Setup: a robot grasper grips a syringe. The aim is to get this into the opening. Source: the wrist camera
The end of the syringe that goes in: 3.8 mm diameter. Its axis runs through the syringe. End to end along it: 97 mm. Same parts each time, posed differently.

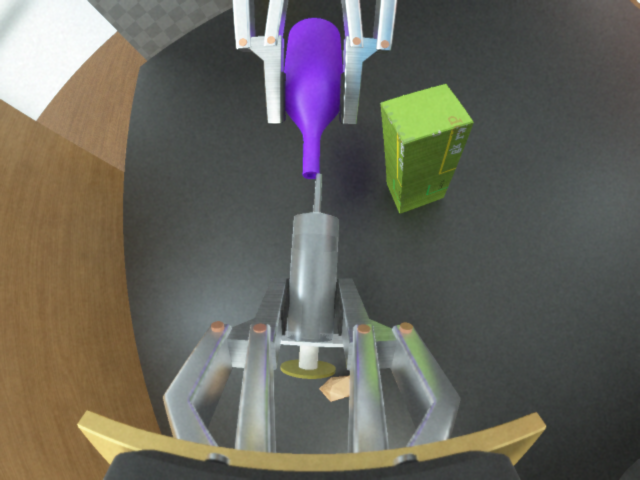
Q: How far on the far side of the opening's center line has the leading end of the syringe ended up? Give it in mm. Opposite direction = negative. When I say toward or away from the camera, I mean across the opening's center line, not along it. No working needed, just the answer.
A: -1.6
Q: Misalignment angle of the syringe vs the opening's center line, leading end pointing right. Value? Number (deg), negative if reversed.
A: 3
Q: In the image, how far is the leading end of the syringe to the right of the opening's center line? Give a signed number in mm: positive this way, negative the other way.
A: 4.1
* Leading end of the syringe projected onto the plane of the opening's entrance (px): (319, 174)
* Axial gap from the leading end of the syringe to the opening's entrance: 0.3 mm

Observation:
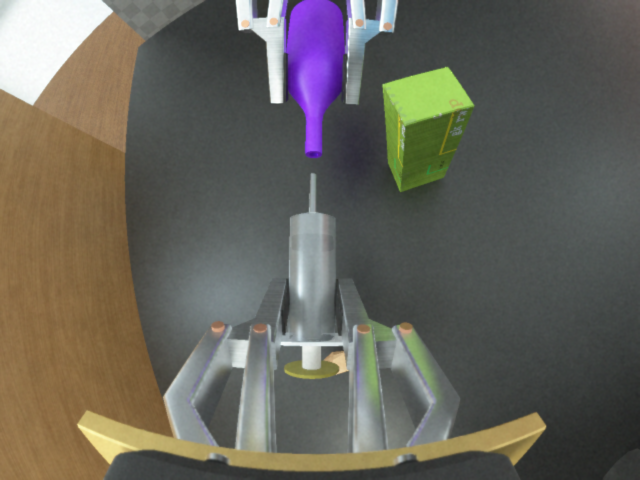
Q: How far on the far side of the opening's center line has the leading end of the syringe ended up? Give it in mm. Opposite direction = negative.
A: 0.0
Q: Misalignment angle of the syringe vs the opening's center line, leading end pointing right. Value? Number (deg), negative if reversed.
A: 0
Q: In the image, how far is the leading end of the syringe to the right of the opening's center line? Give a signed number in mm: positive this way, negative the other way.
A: 0.0
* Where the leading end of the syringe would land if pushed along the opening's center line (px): (313, 154)
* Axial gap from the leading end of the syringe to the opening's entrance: 11.4 mm

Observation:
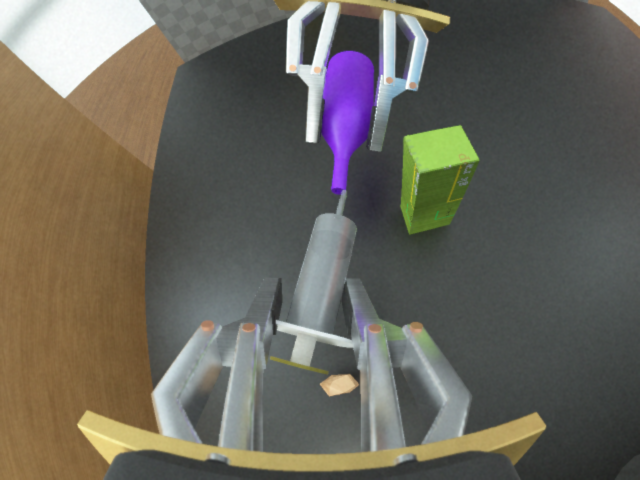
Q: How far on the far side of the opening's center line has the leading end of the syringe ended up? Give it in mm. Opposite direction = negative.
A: -7.9
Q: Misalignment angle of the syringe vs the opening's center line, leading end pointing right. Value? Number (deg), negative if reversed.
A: 7
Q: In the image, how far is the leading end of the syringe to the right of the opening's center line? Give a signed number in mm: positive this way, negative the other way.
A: 3.7
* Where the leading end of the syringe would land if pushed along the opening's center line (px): (345, 185)
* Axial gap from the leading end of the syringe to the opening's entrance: 3.9 mm

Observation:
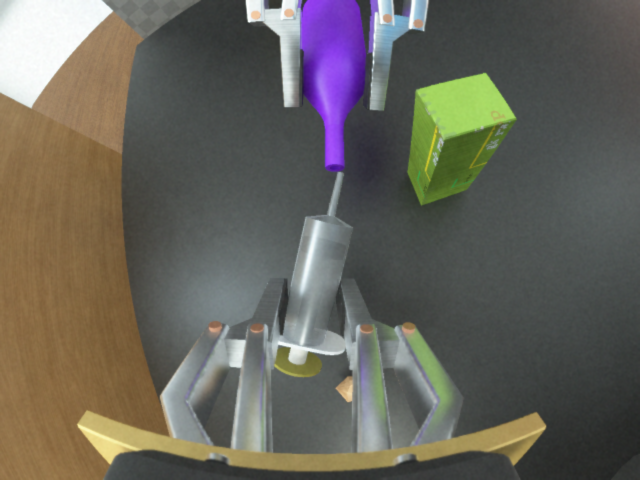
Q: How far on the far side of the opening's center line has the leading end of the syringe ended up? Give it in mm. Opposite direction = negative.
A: 0.3
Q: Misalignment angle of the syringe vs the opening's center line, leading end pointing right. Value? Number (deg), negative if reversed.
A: 14
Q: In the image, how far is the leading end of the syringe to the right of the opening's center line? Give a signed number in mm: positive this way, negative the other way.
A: 2.7
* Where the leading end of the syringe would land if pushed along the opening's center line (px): (340, 168)
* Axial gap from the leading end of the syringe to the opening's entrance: 2.2 mm

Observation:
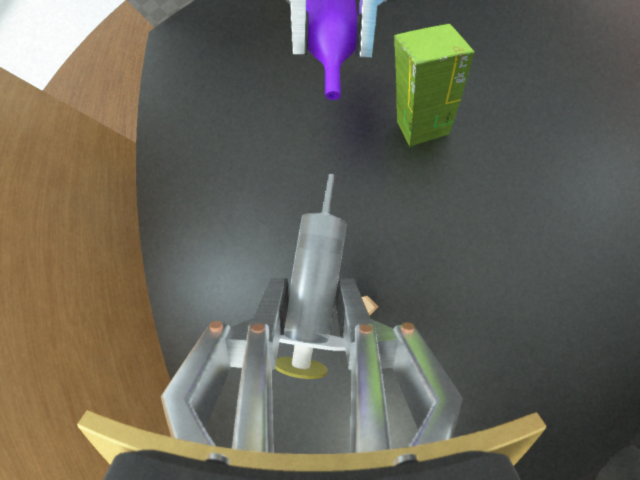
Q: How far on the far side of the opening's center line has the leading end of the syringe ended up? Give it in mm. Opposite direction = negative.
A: -0.1
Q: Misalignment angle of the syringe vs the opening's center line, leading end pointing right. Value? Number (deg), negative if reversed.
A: 9
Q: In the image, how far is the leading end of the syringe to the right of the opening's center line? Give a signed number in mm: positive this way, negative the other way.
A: -1.3
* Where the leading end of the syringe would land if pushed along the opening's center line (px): (330, 95)
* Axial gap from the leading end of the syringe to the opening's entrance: 50.3 mm

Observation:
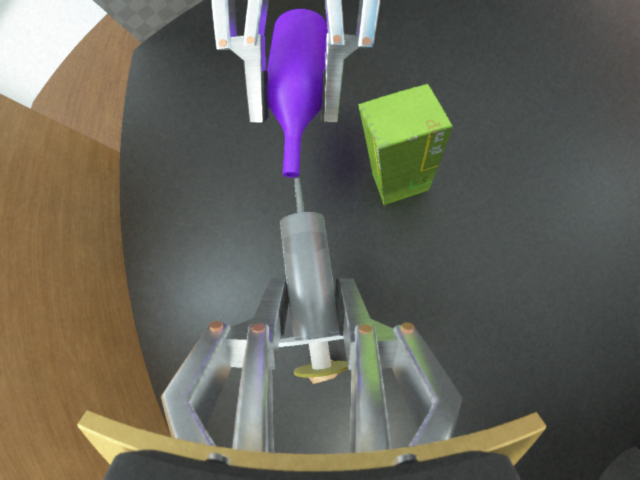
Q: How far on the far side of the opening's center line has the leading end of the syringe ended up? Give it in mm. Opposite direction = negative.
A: 0.3
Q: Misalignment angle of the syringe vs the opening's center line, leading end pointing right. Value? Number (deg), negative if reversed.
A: -8
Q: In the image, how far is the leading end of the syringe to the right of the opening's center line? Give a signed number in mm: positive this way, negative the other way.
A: 3.1
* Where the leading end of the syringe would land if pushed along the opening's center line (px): (297, 175)
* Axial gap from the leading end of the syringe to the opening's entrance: 2.2 mm

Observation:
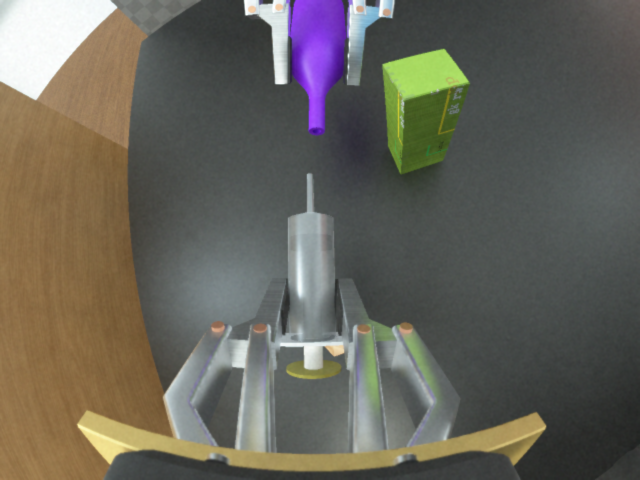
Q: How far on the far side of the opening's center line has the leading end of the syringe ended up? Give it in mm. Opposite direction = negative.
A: -0.3
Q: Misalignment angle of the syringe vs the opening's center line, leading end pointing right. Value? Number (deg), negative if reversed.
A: -2
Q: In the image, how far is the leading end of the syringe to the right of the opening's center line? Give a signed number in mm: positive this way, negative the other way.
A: -3.1
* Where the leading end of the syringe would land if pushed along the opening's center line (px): (311, 130)
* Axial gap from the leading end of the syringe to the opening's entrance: 25.8 mm

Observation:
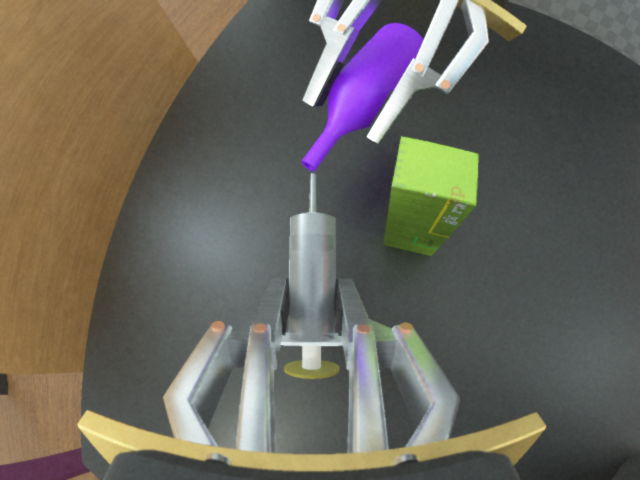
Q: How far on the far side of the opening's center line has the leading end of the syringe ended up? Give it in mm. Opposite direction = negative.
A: -3.1
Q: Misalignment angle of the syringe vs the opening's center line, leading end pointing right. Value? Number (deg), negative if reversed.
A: -31
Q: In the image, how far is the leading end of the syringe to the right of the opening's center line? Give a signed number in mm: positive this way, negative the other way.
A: 4.7
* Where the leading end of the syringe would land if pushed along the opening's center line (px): (316, 169)
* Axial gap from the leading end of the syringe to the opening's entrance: 3.2 mm
